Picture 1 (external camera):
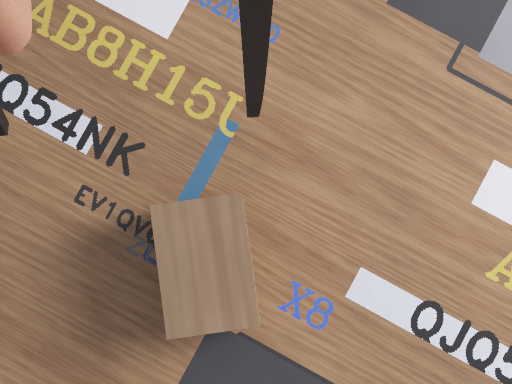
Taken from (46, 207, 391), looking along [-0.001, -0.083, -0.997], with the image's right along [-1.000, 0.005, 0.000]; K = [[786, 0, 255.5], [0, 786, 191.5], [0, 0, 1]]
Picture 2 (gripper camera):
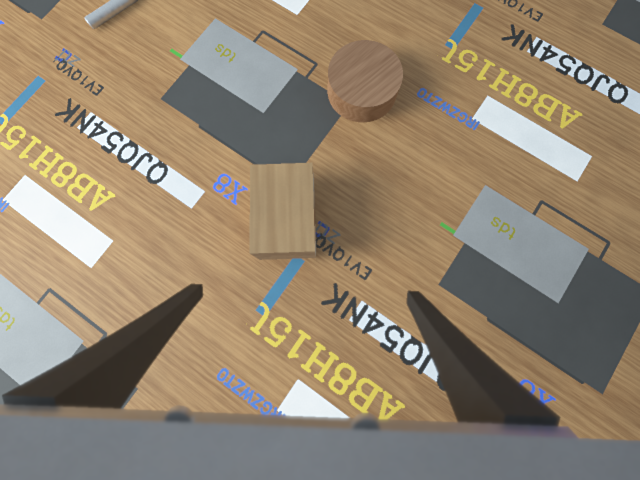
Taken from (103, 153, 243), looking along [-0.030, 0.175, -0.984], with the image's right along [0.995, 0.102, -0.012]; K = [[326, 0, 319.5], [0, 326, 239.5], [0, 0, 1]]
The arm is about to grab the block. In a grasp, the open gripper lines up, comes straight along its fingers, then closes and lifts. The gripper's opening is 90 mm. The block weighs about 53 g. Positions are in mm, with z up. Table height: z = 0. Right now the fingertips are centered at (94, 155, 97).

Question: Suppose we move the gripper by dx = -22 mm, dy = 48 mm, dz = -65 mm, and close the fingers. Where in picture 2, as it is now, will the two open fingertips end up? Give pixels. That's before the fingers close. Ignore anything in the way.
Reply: (218, 216) and (353, 220)

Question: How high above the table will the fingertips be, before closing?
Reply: 32 mm

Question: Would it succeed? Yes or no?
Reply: Yes

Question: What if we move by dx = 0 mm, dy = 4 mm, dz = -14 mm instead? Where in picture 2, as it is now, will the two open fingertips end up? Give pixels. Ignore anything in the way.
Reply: (214, 281) and (400, 287)

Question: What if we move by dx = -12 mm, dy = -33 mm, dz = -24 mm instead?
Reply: (186, 355) and (367, 362)
